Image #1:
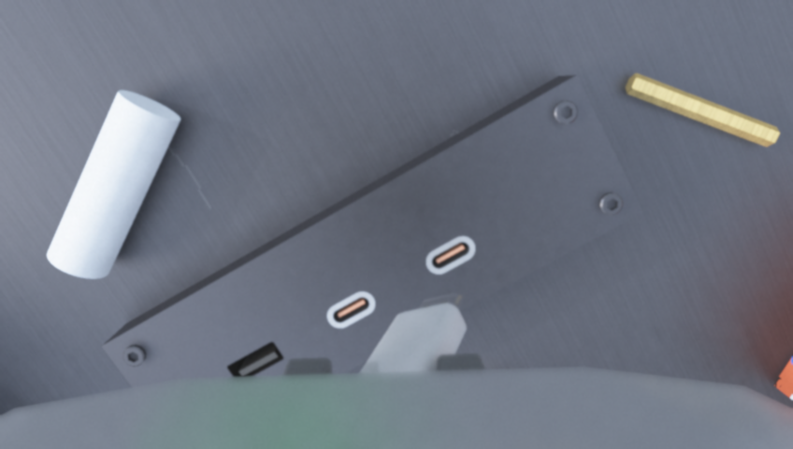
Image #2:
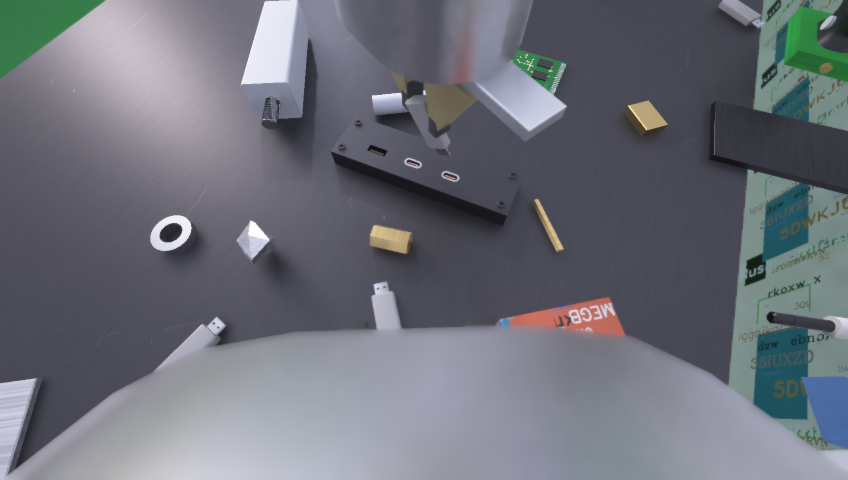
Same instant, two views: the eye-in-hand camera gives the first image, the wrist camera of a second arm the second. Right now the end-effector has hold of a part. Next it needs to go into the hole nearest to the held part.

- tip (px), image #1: (442, 301)
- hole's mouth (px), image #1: (450, 255)
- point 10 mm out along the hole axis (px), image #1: (455, 269)
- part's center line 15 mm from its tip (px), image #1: (416, 349)
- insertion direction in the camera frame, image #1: [-0.02, -0.23, 0.97]
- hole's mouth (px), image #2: (450, 176)
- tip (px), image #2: (444, 153)
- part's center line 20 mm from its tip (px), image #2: (430, 126)
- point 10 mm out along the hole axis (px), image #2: (451, 166)
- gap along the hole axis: 2.04 cm
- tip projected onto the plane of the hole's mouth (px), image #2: (443, 174)
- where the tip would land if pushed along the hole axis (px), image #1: (434, 268)
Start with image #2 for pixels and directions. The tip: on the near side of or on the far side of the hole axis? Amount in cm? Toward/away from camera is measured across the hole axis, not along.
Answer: 0.07 cm to the far side
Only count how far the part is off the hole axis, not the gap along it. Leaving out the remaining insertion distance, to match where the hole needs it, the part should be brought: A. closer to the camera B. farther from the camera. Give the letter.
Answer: A
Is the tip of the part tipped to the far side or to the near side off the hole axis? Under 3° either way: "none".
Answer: near side
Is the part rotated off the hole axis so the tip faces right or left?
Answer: right
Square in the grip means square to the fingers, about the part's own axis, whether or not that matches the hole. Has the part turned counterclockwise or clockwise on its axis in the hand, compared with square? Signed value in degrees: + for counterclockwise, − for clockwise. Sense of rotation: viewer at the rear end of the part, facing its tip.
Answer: 26
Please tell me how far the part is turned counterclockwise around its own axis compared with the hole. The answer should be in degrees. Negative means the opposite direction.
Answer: -5
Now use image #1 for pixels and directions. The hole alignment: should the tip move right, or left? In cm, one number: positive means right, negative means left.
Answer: 0.43
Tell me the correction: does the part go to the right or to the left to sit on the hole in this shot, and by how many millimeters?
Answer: To the right, 4.3 millimeters
